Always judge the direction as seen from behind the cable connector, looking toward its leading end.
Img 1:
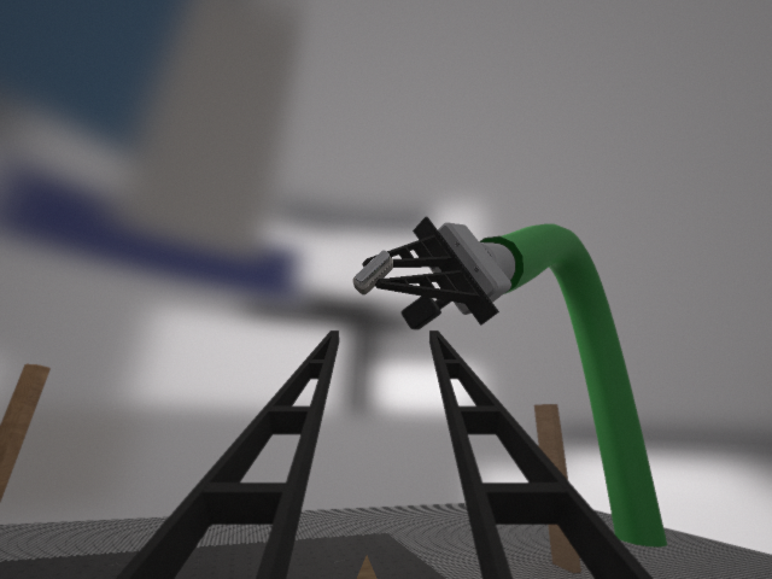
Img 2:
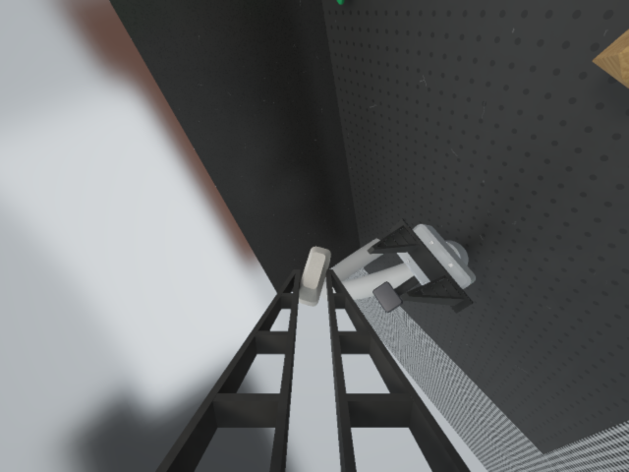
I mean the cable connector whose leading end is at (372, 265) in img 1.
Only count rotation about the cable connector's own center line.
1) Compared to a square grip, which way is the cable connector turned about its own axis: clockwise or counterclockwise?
Clockwise
